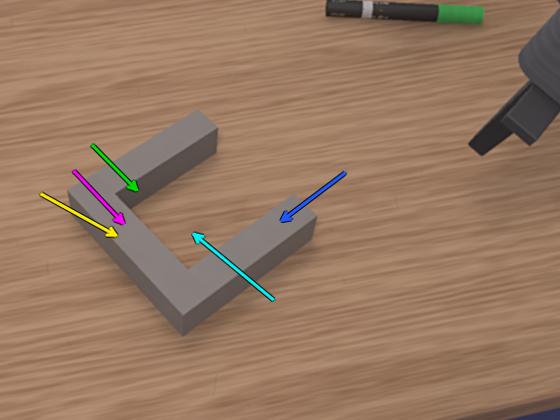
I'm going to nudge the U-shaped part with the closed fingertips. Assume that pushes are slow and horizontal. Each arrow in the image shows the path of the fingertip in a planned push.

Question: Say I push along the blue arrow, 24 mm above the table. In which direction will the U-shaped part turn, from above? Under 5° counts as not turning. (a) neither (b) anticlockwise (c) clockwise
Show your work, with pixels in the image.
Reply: The push goes from [344, 173] to [282, 220].
In the image, it goes mostly left.
The center of mass is at [177, 223]. Projected to the push's height, it's at [177, 217].
The push's line passes below the center of mass.
Pushing left, below the center of mass, turns it clockwise.
Answer: c
